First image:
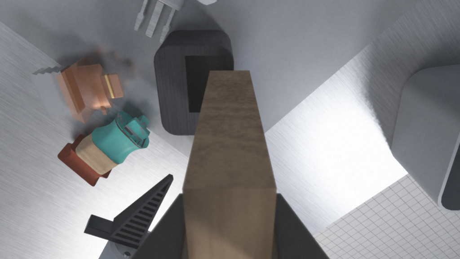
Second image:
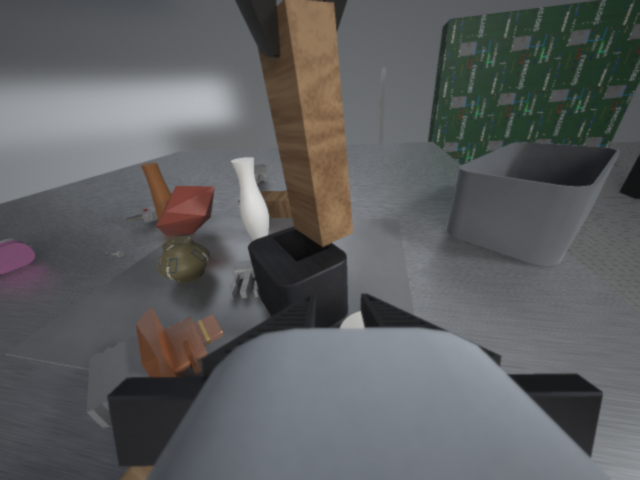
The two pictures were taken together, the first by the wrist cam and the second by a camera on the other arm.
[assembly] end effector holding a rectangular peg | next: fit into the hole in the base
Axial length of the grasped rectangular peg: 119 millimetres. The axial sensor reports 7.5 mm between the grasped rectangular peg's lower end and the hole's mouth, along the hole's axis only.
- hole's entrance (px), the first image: (206, 85)
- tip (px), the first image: (229, 99)
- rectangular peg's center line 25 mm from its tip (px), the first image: (229, 114)
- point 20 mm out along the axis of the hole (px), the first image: (205, 97)
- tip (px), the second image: (322, 230)
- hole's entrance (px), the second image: (299, 242)
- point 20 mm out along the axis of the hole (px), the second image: (296, 217)
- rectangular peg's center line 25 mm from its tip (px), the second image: (317, 197)
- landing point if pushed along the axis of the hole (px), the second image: (323, 239)
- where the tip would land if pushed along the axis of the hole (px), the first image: (229, 95)
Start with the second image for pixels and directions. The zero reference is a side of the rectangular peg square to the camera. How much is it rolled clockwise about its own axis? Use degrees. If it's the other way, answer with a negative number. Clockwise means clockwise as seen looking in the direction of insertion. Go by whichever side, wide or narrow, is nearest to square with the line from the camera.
-29
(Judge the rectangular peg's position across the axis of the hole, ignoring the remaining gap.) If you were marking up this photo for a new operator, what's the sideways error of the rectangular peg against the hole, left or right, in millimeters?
Right, 17.1 mm
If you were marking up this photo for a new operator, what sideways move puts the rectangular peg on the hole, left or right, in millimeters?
Left, 17.1 mm
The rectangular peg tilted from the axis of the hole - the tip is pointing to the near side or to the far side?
near side
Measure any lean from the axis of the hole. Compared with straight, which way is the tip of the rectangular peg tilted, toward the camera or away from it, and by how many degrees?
Toward the camera, 2°
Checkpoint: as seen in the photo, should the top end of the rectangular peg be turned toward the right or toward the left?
right
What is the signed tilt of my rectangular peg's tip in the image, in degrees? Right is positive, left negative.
3°
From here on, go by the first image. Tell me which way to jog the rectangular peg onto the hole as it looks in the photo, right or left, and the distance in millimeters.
Left, 15.6 millimeters
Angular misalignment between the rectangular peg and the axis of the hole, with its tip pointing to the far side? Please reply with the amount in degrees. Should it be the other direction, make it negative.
3
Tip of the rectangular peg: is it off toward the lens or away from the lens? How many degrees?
Away from the lens, 3°
